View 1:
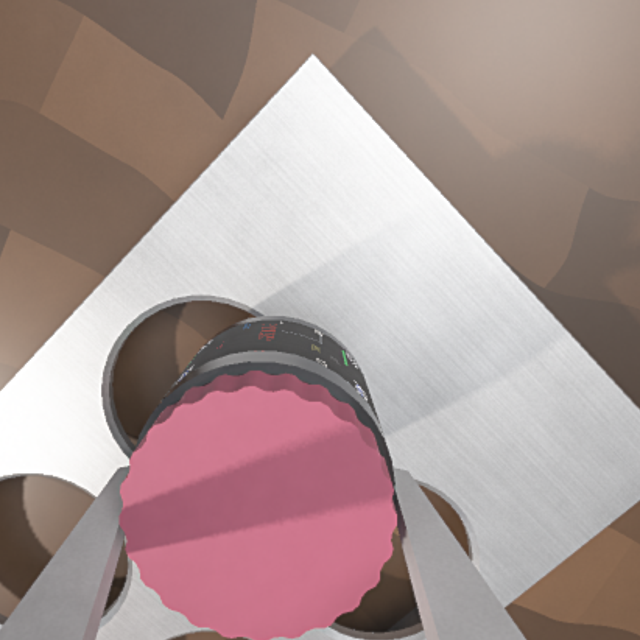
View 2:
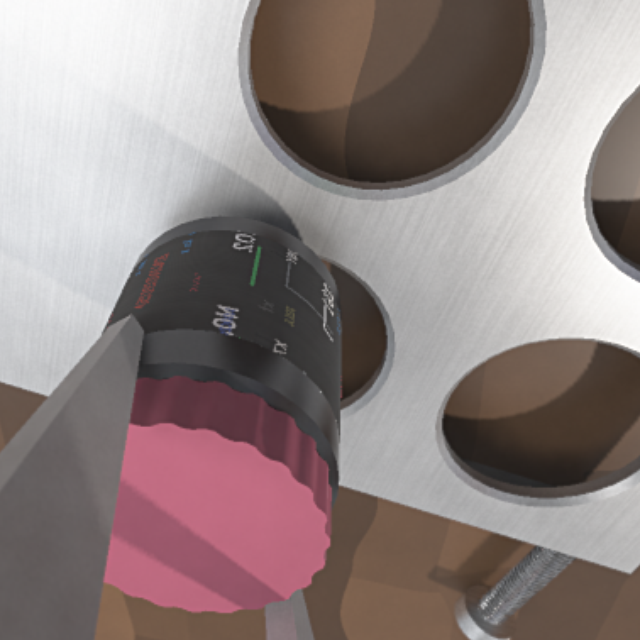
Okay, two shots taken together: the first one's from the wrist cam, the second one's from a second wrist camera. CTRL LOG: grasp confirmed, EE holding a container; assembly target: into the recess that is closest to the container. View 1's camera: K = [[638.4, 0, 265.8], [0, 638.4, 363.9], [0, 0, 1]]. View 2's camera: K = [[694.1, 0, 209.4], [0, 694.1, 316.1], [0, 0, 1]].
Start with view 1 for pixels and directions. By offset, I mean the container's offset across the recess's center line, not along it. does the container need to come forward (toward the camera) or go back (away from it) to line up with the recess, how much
back, 5.6 mm

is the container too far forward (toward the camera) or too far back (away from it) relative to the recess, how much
too far forward, 5.6 mm

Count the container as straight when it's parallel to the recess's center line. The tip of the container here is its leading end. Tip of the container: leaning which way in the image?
Right

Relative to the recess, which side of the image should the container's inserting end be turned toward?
Left

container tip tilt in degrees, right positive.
2

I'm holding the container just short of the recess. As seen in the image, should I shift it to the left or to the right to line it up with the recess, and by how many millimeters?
To the left, 22.6 mm

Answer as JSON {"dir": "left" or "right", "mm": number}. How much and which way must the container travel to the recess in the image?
{"dir": "left", "mm": 22.6}
